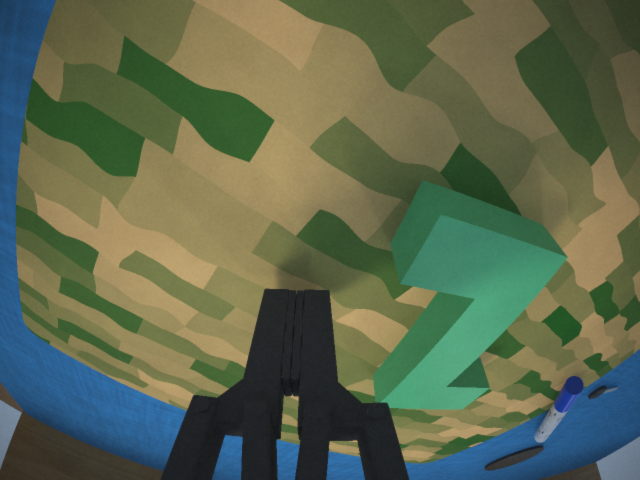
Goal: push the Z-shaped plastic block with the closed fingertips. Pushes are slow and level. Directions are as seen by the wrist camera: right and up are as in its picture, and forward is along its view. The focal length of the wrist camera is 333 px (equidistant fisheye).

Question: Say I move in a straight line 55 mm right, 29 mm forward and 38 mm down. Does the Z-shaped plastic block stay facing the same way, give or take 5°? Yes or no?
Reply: No

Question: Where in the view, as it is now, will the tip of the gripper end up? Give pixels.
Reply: (417, 365)

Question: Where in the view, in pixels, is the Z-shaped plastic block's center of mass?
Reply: (453, 332)

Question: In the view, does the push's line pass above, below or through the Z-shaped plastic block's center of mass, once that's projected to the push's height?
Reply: Below it
